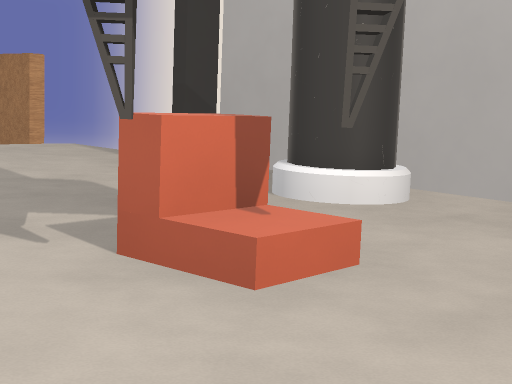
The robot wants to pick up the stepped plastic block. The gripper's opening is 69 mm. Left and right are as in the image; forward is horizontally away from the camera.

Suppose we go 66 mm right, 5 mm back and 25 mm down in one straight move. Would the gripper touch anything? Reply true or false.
false
